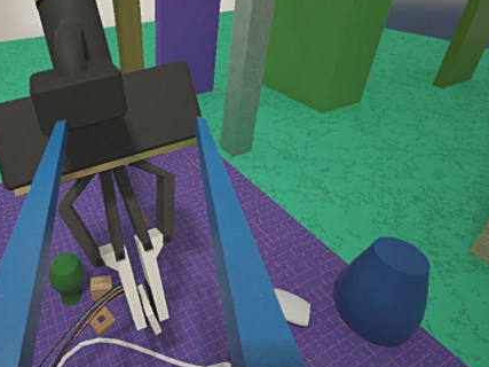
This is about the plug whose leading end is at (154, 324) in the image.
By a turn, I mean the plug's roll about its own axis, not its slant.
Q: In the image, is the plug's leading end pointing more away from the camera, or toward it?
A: Toward
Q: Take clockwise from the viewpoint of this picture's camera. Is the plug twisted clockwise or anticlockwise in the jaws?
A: Anticlockwise
